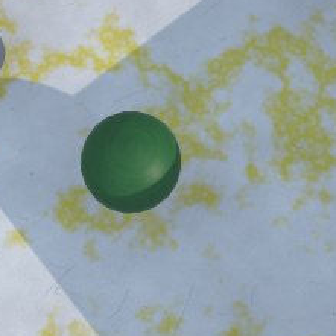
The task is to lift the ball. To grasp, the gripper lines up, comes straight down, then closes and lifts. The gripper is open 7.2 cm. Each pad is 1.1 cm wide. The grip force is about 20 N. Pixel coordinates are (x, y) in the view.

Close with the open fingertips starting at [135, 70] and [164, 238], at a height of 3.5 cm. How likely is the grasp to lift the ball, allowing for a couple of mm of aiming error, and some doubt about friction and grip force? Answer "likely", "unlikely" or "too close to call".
too close to call
